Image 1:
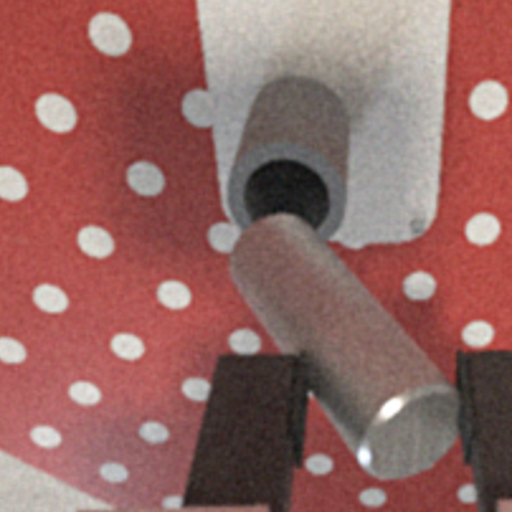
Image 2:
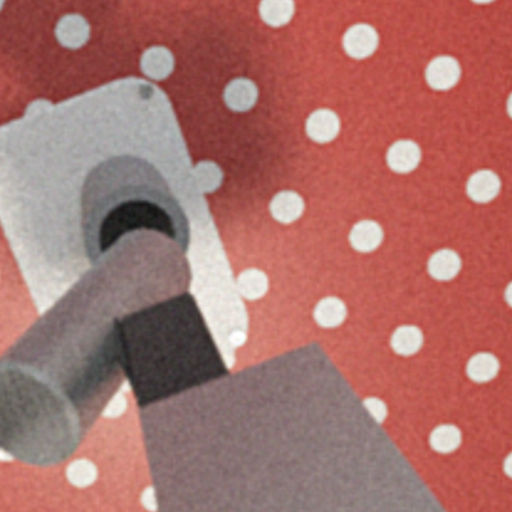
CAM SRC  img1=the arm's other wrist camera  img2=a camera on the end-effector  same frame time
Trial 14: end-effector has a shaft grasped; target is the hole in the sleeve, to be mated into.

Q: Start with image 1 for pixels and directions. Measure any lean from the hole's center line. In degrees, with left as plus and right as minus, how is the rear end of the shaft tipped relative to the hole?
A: -28°
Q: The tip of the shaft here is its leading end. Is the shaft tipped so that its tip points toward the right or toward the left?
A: Its tip points toward the left.
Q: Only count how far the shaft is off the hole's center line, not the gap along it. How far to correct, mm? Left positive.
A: -0.9 mm
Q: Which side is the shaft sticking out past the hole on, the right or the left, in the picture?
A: left
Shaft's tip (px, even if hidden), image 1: (272, 256)
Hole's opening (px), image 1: (286, 200)
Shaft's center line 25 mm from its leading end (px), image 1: (326, 323)
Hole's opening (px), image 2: (137, 237)
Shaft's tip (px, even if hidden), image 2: (151, 268)
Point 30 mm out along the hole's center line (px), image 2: (150, 276)
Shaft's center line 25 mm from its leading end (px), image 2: (106, 321)
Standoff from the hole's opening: 25.1 mm
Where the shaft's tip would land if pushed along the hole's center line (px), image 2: (140, 236)
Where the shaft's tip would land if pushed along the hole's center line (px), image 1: (283, 199)
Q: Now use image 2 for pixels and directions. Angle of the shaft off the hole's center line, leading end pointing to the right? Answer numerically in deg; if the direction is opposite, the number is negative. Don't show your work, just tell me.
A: +28
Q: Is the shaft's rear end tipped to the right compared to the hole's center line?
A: No
